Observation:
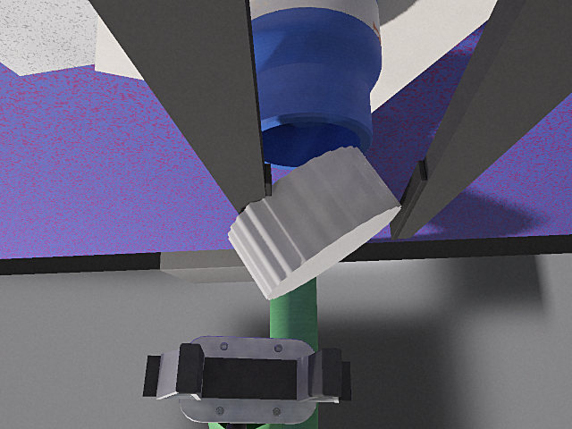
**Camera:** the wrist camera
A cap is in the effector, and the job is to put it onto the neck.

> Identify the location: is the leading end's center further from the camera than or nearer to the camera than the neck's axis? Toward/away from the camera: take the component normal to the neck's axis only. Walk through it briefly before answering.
Leading end at (295, 197), neck at (304, 147)
Gap along the axis ≈ 13.4 mm
Pushed straight on, it lands at (294, 150)
Its miss has a component of 2.9 px further from the camera
Scale that way ≈ 1.48 px/mm
Offset = 2.9 / 1.48 = 2.0 mm
=> further
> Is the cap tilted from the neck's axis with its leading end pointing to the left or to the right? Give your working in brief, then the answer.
Leading end at (295, 197)
10 mm back along its center line: (316, 227)
If it were straight, that would be at (296, 233)
The difference has a component of 20.4 px to the right
At about 3.85 px/mm, that's 20.4 / 3.85 = 5.3 mm
Its tail end leans asin(5.3 / 10) = 32° that way, so its leading end points to the left
=> left
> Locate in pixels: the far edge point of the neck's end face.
(304, 170)
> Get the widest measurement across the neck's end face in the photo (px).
131 px
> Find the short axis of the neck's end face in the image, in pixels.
53 px
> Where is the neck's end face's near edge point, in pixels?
(304, 116)
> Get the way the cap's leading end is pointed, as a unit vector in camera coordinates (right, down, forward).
[-0.54, -0.80, 0.24]
